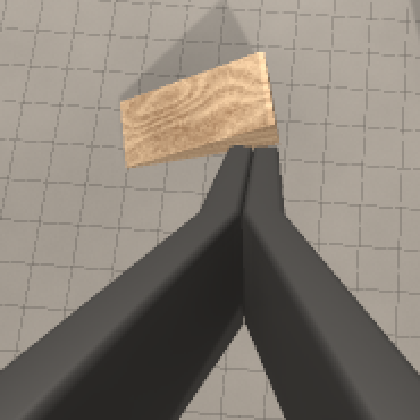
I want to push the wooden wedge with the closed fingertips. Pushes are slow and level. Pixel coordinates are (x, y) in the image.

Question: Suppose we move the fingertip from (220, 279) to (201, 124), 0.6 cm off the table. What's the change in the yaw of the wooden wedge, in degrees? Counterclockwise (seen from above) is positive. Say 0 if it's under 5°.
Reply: -30

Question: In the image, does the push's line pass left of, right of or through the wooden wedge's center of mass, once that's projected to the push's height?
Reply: Left of it
